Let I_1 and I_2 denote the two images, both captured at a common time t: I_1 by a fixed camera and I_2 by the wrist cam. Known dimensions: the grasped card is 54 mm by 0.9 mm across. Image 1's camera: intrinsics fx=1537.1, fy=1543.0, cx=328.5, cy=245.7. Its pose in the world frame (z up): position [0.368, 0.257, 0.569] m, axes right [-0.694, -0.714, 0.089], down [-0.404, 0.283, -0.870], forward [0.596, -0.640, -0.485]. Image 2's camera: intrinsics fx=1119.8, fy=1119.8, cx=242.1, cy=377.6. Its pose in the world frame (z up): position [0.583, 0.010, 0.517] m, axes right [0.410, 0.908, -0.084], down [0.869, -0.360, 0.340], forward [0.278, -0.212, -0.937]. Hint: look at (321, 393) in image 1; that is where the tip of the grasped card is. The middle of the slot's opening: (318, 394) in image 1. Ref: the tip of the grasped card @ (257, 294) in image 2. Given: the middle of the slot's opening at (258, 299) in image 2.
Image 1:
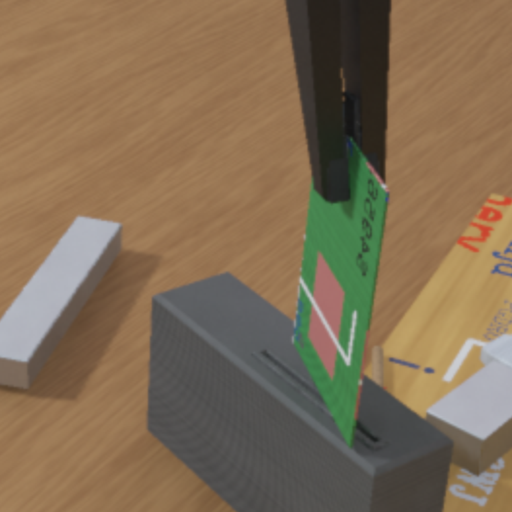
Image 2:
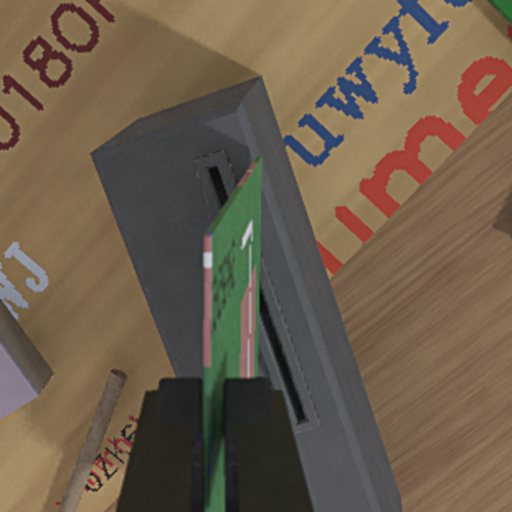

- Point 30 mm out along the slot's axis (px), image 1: (327, 310)
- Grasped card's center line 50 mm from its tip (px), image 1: (339, 253)
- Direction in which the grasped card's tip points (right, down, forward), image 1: [-0.11, 0.85, 0.52]
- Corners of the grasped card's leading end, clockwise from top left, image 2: (257, 163), (261, 163), (256, 416), (252, 416)
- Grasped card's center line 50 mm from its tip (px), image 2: (233, 366)
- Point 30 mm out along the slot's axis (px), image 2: (246, 346)
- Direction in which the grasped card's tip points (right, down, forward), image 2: [0.09, -0.30, 0.95]
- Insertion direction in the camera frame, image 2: [0.08, -0.34, 0.94]
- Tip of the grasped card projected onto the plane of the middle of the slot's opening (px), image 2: (257, 292)
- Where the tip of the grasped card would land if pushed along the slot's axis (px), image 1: (320, 396)
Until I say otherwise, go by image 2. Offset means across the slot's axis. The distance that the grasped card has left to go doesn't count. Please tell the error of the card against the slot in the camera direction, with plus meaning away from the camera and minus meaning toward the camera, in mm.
-1 mm
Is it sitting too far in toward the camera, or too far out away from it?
Too far in toward the camera
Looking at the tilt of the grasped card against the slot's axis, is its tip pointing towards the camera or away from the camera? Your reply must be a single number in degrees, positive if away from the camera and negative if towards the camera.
2
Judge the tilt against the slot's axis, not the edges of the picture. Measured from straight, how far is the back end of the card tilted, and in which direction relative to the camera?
2°, toward the camera
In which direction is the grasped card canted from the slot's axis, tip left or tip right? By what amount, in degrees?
Right, 1°
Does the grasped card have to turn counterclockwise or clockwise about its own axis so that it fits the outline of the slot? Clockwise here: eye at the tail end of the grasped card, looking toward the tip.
Counterclockwise
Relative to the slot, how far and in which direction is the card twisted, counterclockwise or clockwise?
It's twisted 20° clockwise.
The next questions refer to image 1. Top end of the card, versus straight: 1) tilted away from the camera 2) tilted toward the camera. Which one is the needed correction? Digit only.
1
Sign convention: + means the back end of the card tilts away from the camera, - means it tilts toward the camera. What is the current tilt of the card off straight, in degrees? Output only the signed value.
-2
